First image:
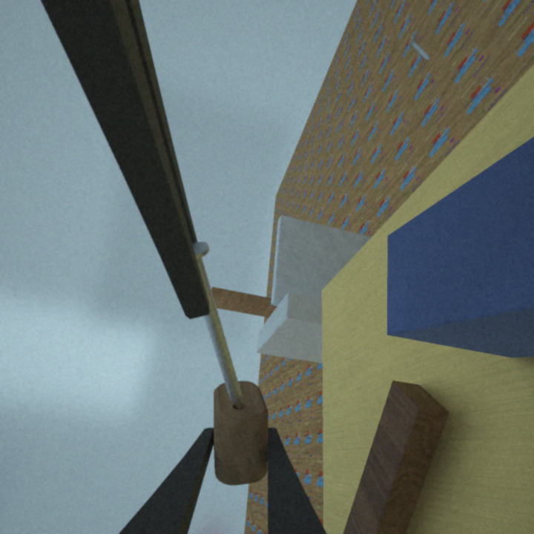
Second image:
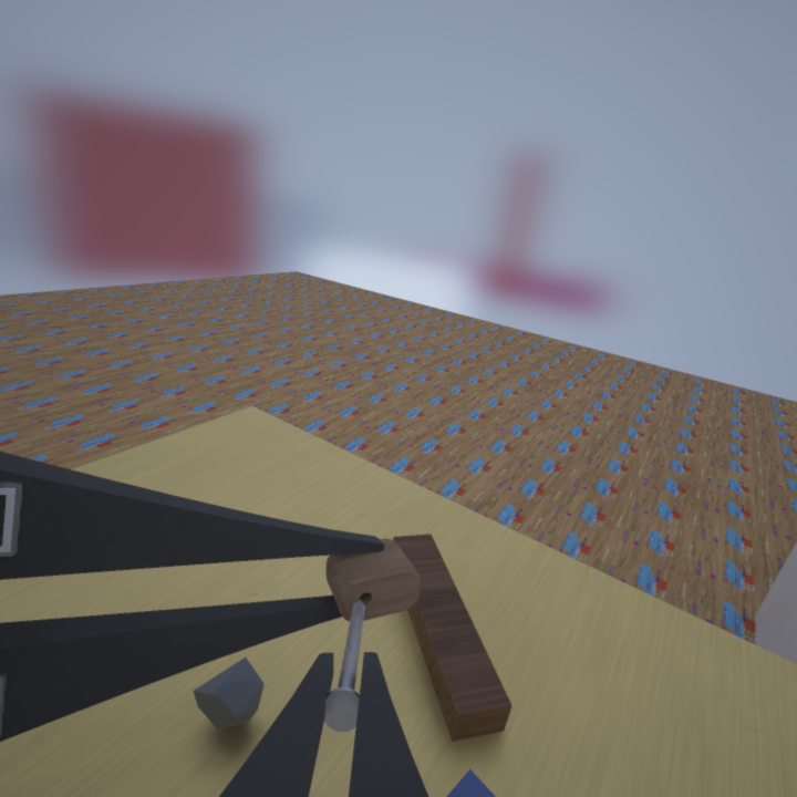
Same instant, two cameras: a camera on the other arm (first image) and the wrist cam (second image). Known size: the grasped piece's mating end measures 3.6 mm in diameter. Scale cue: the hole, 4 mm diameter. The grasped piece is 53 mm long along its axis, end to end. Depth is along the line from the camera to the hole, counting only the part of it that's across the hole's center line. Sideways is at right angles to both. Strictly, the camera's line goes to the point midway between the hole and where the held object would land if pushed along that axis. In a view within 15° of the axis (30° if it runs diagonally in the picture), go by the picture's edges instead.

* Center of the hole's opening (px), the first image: [238, 406]
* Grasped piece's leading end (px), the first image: [239, 408]
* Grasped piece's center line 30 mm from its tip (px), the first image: [215, 330]
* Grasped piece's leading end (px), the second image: [359, 600]
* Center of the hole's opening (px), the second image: [365, 598]
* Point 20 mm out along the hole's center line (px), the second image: [388, 643]
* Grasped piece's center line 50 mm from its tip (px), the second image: [344, 701]
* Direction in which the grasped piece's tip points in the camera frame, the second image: [-0.02, 0.02, 1.00]
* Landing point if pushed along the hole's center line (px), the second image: [359, 600]
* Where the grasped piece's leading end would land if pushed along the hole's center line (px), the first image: [239, 409]
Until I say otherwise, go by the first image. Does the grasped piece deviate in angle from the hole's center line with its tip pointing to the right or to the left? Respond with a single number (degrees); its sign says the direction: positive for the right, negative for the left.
12
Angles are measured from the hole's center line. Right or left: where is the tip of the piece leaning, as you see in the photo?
right
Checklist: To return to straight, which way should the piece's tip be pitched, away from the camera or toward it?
The tip should be pitched 22° toward the camera.
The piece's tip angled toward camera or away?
away
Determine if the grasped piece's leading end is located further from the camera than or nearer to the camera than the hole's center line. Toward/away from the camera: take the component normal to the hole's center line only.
Nearer
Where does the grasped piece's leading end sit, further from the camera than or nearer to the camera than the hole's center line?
Nearer
